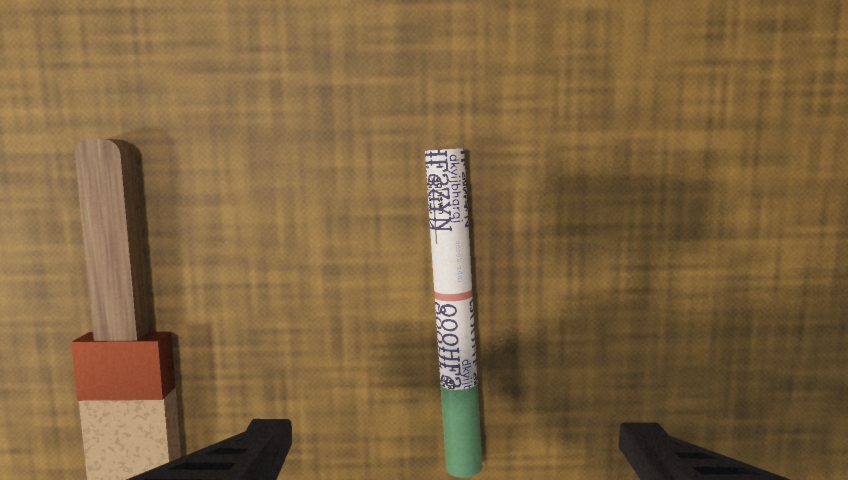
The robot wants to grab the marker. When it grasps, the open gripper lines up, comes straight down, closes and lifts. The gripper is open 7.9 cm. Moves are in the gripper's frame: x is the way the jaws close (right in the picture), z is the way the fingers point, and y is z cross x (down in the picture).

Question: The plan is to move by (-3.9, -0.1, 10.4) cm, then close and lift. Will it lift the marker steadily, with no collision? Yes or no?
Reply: No

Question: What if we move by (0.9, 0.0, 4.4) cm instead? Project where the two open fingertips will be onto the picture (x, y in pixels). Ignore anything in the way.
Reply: (350, 364) and (598, 367)

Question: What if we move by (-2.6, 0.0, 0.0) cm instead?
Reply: (183, 431) and (511, 434)

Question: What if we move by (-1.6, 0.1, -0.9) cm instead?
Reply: (210, 457) and (561, 460)
